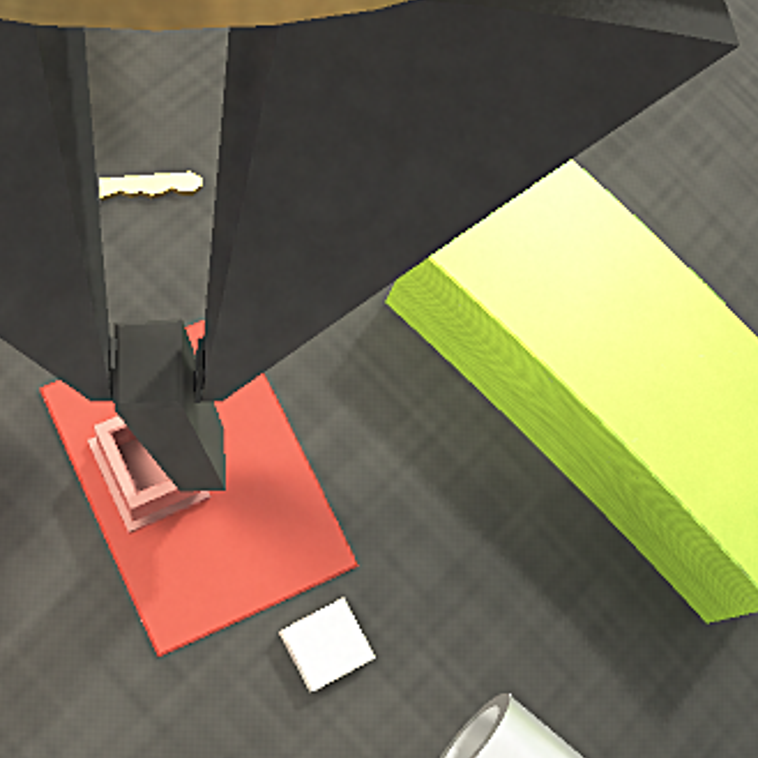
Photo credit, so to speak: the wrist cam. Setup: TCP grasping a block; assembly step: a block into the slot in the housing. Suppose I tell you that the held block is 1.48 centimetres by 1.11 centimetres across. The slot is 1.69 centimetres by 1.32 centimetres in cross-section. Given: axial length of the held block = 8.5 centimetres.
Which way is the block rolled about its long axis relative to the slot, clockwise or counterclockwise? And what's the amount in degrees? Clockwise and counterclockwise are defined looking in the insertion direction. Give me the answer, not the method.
clockwise, 24°
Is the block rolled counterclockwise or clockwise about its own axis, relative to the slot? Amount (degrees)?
clockwise, 24°
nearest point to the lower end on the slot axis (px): (147, 442)
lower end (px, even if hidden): (202, 461)
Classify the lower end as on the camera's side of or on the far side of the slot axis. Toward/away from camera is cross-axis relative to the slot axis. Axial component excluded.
camera's side
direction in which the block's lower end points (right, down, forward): [0.15, 0.13, 0.98]
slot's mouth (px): (148, 451)
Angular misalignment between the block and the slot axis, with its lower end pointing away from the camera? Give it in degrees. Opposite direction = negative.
5
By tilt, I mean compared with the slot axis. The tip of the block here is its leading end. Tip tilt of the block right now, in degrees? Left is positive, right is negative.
-8°
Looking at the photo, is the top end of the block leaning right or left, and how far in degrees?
Left, 8°
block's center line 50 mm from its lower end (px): (176, 413)
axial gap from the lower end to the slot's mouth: 7.8 mm
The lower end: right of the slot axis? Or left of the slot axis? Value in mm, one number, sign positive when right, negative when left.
13.5
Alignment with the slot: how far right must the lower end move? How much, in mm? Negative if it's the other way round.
-13.5
